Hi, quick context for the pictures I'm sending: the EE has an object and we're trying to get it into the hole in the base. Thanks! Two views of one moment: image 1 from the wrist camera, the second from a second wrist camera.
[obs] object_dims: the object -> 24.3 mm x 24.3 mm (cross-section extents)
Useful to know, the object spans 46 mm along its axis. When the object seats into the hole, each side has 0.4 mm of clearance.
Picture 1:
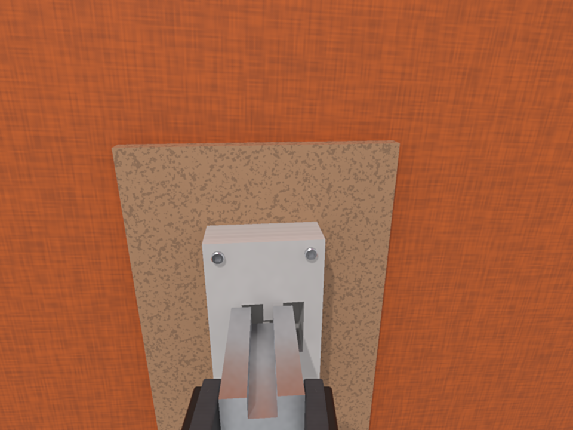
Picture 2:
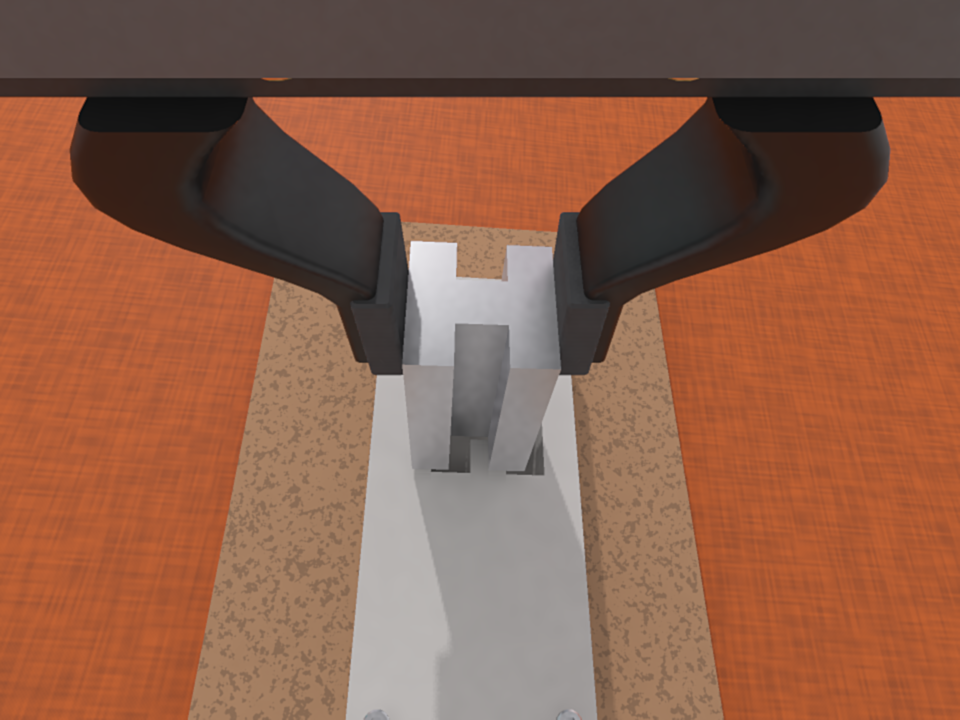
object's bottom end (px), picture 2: (468, 418)
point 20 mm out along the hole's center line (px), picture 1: (277, 364)
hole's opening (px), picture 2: (487, 420)
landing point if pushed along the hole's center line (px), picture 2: (468, 420)
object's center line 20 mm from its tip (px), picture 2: (473, 376)
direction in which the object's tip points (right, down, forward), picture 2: [-0.06, 0.50, 0.86]
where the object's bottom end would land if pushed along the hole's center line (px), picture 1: (262, 330)

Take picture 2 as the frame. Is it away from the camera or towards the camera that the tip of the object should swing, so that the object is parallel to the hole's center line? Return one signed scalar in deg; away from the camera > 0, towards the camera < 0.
1
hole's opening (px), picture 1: (273, 329)

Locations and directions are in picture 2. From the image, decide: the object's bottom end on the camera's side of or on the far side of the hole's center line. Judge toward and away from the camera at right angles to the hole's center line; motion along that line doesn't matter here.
camera's side
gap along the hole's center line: 0.1 cm

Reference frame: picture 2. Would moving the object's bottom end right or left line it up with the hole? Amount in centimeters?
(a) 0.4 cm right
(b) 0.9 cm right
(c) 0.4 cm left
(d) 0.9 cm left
a

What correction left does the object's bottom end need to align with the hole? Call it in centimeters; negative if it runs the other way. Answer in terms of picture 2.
-0.4
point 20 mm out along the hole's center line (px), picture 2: (498, 382)
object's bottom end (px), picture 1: (262, 332)

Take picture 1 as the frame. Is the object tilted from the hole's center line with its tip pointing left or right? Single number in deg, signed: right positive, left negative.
2

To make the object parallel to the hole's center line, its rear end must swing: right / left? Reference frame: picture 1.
right
